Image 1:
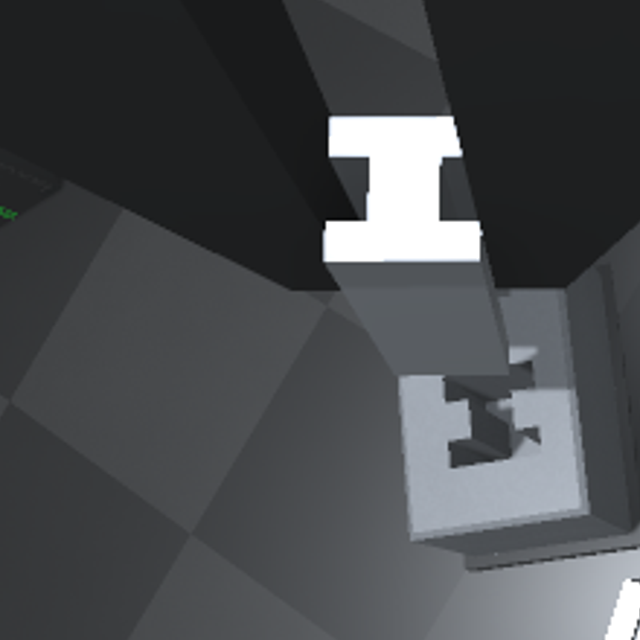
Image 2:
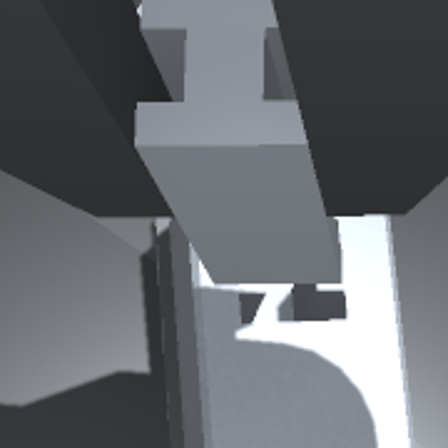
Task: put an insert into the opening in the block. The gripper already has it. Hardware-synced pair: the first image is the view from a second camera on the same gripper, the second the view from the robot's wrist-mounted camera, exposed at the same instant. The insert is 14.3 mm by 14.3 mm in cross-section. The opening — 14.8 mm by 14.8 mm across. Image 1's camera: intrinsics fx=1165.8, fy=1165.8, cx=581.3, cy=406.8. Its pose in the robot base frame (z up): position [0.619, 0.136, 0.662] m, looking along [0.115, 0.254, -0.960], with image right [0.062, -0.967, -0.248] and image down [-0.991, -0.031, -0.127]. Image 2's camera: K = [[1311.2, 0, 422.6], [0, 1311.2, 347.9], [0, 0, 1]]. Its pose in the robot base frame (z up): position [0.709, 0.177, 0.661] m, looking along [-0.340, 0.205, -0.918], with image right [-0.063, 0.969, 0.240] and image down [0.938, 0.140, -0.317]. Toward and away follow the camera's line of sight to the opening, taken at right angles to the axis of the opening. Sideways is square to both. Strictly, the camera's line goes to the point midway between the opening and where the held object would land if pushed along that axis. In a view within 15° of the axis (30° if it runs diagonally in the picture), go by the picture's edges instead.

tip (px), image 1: x=453, y=321
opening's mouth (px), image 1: x=491, y=414
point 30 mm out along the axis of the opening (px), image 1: x=414, y=368
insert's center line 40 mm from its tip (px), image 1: x=405, y=191
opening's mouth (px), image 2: x=290, y=270
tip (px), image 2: x=279, y=223
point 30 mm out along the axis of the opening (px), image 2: x=330, y=194
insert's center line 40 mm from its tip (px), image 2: x=225, y=68
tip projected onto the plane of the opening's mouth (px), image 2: x=244, y=302
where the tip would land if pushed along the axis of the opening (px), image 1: x=530, y=379

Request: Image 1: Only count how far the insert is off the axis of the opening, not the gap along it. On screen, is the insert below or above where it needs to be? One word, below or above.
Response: above

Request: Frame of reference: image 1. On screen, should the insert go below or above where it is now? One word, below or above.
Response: below

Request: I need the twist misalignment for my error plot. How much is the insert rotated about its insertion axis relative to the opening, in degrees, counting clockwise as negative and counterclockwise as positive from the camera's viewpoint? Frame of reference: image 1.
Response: -6°

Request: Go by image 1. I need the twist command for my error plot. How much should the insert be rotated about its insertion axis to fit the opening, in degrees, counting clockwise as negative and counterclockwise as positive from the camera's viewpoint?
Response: 6°

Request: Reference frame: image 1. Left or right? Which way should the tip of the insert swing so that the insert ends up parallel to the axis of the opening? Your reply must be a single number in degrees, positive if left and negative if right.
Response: -15

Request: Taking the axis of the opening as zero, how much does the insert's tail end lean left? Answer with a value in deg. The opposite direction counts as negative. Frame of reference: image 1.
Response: -15

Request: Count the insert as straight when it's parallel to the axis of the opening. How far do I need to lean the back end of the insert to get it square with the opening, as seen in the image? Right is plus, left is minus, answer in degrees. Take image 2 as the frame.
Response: 13°

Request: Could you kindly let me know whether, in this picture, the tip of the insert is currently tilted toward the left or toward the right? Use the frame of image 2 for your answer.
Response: The tip is tilted toward the right.
